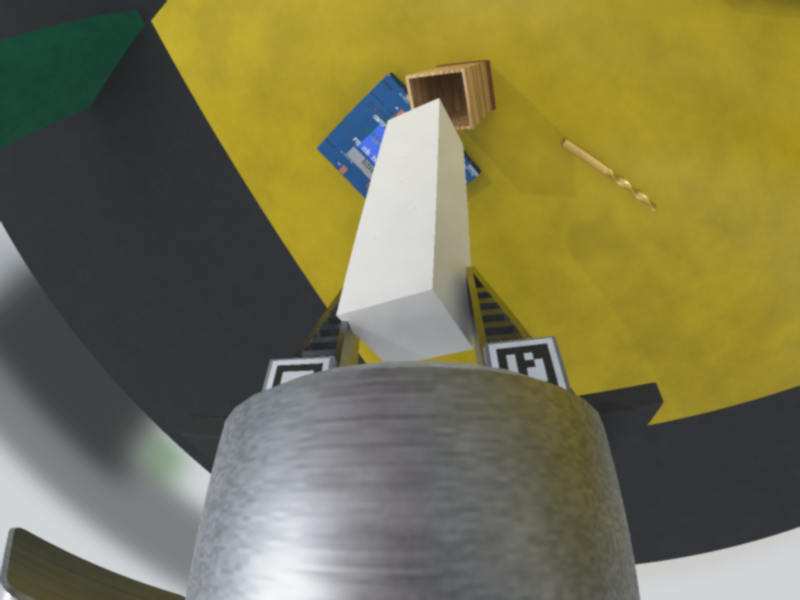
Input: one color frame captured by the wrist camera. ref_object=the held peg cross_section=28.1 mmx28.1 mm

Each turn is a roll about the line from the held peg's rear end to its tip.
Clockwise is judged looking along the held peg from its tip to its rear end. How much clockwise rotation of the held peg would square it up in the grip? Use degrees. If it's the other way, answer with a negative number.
-20
